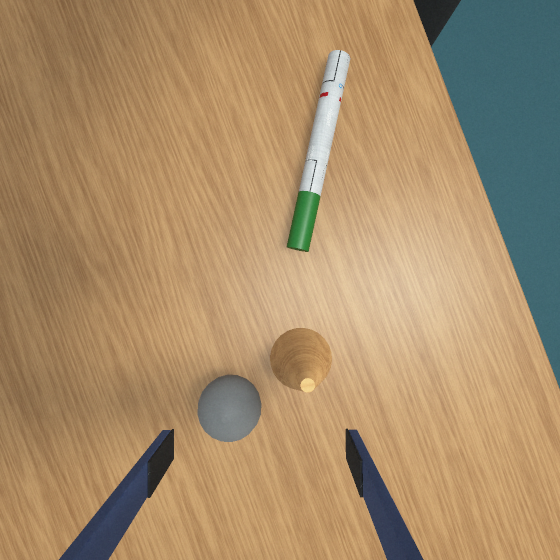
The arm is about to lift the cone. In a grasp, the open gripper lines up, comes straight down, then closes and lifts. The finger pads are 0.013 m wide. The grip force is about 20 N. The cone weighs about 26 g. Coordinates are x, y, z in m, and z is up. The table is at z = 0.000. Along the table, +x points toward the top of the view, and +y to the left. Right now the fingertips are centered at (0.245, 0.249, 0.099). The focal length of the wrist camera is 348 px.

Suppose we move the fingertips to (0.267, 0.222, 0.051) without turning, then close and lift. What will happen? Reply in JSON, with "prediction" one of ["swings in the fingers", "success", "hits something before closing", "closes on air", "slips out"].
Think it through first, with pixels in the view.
Open fingertips: (245, 369) and (376, 369)
Their height above the table: 0.051 m
Way in: clear.
The fingers overlap it by 0.014 m from their tips.
Width at the pads: 0.015 m
Once gripped, the pads press on it about 15° from head-on.
Weight: about 26 g
Center of mass: (302, 365), 0.003 m horizontally from the middle of where it's gripped
The pads can hold that.
Answer: {"prediction": "success"}

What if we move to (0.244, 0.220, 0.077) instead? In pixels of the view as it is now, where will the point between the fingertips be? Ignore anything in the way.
(319, 426)

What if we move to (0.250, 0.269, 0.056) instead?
(230, 401)
